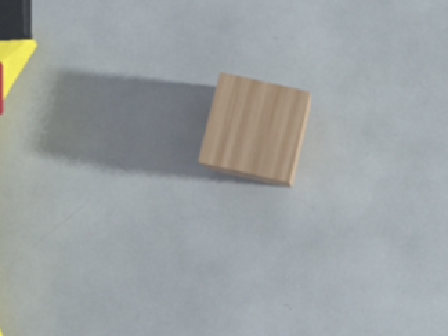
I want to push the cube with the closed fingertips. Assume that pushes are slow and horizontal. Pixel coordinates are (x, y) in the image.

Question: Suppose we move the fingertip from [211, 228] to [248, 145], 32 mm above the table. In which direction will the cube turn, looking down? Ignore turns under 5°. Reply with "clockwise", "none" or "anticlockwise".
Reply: none
